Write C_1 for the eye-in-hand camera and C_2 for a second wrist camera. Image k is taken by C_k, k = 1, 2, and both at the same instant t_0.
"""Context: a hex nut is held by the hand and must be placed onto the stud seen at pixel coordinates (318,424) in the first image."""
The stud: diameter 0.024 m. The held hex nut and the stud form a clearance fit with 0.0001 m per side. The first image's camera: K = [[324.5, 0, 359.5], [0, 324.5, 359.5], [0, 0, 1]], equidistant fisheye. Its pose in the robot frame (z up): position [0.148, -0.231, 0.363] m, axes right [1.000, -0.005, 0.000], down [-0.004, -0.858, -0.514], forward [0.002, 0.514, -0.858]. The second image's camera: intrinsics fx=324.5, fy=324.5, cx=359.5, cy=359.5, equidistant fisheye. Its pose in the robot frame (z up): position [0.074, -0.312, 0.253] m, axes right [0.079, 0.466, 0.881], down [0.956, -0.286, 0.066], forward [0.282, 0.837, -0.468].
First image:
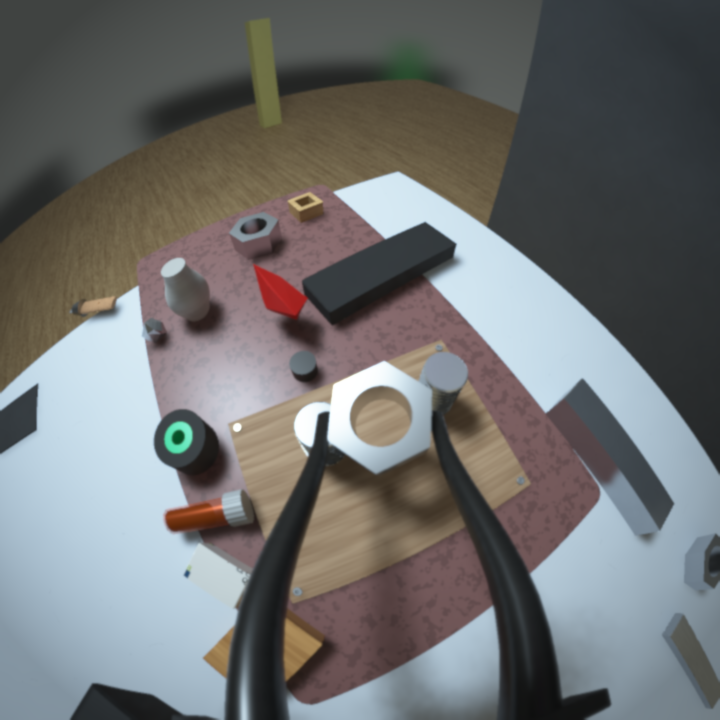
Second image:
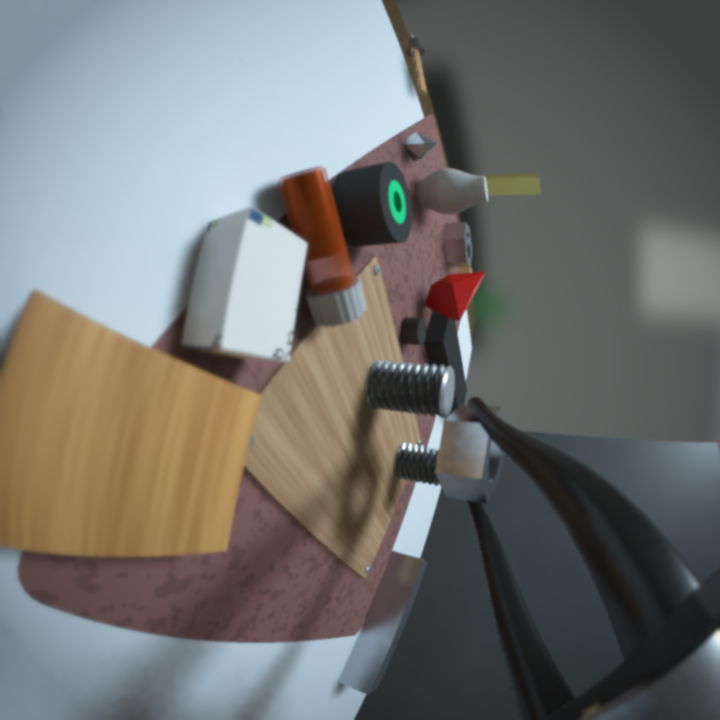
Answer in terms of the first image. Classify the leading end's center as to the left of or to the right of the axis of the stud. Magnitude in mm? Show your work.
Leading end at (383, 426), stud at (318, 424)
Gap along the axis ≈ 3.6 mm
Pushed straight on, it lands at (382, 428)
Its miss has a component of 63.2 px to the right
Scale that way ≈ 2.22 px/mm
Offset = 63.2 / 2.22 = 28.5 mm
Final answer: right, 28.5 mm
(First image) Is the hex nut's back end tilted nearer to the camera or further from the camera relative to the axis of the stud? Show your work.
Leading end at (383, 426)
20 mm back along its center line: (380, 415)
If it were straight, that would be at (386, 408)
The difference has a component of 5.9 px nearer to the camera
At about 2.43 px/mm, that's 5.9 / 2.43 = 2.4 mm
Its back end leans asin(2.4 / 20) = 7° that way, so its leading end points further from the camera
Final answer: nearer
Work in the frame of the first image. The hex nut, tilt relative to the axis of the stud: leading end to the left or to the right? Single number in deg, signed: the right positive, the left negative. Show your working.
Leading end at (383, 426)
20 mm back along its center line: (380, 415)
If it were straight, that would be at (386, 408)
The difference has a component of 6.5 px to the left
At about 2.61 px/mm, that's 6.5 / 2.61 = 2.5 mm
Its back end leans asin(2.5 / 20) = 7° that way, so its leading end points to the right
Final answer: 7
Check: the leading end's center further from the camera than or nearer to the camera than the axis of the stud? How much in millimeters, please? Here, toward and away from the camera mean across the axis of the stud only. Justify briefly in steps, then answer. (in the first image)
The first image: leading end at (383, 426), stud at (318, 424)
The second image: leading end at (453, 450), stud at (449, 392)
Let g be the gap along the axis, d the offset away from the first image's camera, and s the offset to the right in the first image
s ≈ 28.4 mm
In the first image it looks -9.8 mm out along the axis: 0.35 g + 0.9 d - 0.25 s = -9.8
In the second image it looks 5.4 mm out along the axis: 0.98 g + 0.18 d + 0.09 s = 5.4
Solving: g = 3.7 mm, d = -4.4 mm
Final answer: nearer, 4.4 mm
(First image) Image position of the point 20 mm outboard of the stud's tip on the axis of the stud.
(313, 407)
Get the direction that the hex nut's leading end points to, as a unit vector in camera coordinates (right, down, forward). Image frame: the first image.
[0.11, 0.39, 0.91]
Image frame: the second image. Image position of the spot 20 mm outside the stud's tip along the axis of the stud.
(494, 396)
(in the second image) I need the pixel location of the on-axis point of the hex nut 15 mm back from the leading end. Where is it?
(484, 453)
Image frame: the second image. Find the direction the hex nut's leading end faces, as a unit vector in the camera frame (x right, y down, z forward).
[-0.80, 0.01, 0.60]
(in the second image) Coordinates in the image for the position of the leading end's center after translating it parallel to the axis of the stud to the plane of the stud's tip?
(446, 449)
